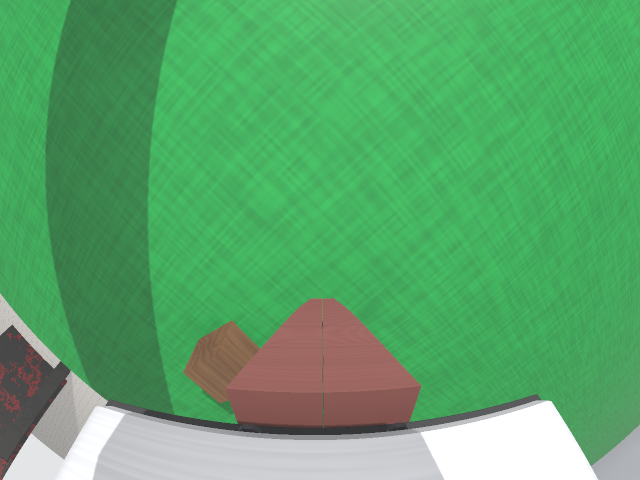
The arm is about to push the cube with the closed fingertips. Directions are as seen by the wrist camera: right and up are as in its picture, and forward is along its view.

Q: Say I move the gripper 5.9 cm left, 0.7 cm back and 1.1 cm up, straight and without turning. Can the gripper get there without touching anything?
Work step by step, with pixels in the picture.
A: Path of the gripper's tip: (322, 312) to (184, 285)
Height above the table: 1.2 cm to 1.5 cm
Nothing is in the way.
Answer: Yes

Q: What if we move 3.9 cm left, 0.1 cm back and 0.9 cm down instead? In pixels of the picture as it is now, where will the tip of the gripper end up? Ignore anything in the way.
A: (234, 330)

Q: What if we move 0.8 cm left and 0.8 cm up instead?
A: (302, 293)
